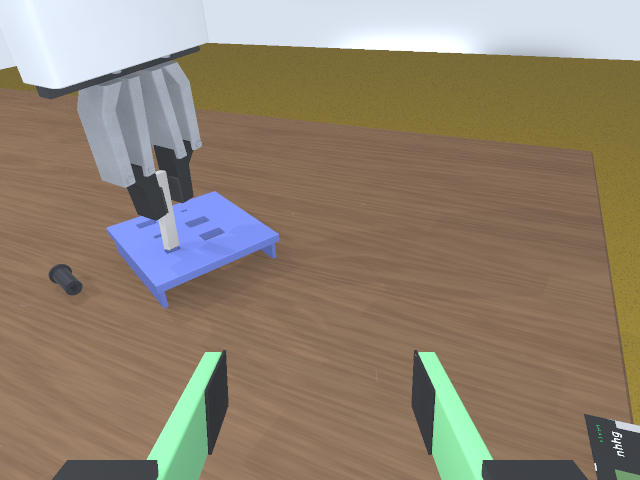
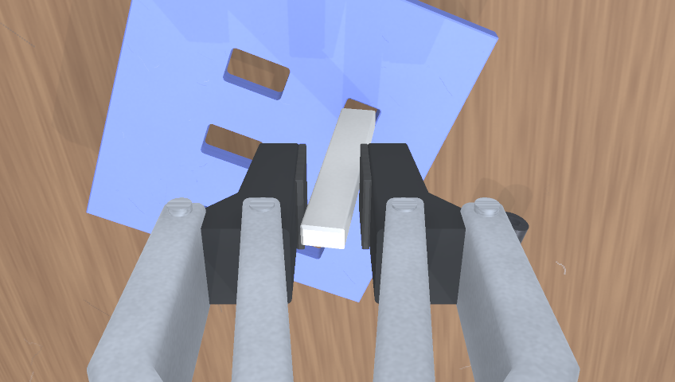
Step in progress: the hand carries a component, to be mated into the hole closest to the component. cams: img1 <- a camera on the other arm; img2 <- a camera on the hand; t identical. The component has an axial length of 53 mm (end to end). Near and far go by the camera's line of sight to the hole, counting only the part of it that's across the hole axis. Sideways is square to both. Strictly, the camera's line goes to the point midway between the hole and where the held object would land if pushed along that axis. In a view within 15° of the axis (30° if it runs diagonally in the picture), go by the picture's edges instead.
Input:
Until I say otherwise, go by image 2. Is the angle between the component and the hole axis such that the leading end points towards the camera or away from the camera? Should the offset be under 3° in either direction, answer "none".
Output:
Towards

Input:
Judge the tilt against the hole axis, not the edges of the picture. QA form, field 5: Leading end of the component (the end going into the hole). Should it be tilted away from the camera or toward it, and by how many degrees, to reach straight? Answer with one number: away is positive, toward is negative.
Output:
5.1°

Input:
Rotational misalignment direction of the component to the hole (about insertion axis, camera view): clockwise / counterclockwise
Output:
counterclockwise

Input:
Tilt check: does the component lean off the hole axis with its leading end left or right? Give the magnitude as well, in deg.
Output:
Right, 7.3°

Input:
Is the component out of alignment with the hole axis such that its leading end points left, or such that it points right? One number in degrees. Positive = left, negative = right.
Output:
-7.3

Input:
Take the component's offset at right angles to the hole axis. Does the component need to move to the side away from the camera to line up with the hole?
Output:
No

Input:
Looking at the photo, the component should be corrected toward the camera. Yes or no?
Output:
Yes

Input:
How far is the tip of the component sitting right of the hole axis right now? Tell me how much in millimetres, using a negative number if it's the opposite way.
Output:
-0.5

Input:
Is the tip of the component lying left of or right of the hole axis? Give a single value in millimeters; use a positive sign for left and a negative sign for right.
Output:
0.5
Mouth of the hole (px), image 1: x=172, y=249
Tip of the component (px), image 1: x=172, y=247
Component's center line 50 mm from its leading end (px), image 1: x=158, y=176
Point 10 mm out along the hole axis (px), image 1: x=169, y=236
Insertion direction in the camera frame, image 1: [0.03, 0.85, 0.53]
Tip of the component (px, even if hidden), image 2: x=358, y=117
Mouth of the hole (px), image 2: x=360, y=113
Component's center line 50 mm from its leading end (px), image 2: x=324, y=230
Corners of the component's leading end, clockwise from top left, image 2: x=343, y=109, x=373, y=111, x=373, y=125, x=343, y=122
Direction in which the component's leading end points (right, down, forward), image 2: [0.18, -0.58, 0.80]
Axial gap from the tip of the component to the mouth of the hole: 0.9 mm
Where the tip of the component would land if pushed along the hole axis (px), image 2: x=358, y=115
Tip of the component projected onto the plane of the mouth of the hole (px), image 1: x=172, y=248

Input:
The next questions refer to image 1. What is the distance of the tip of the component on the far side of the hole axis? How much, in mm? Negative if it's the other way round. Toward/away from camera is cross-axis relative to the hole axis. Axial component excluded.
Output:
0.8

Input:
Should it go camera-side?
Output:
Yes.

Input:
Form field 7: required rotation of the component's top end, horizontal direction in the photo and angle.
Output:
Left, 2.7°

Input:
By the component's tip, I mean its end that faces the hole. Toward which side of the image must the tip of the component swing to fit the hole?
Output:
Right
